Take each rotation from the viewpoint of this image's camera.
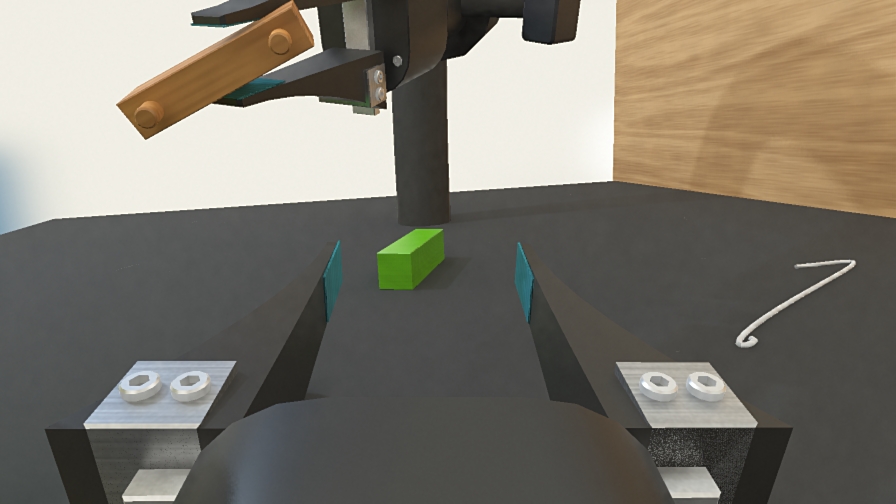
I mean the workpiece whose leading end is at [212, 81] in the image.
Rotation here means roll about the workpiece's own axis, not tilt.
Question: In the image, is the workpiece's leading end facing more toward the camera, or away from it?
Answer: Toward
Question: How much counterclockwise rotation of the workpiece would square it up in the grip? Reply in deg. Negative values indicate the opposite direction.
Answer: -24.4
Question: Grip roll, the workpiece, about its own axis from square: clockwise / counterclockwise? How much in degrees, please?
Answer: Counterclockwise, 24.4°
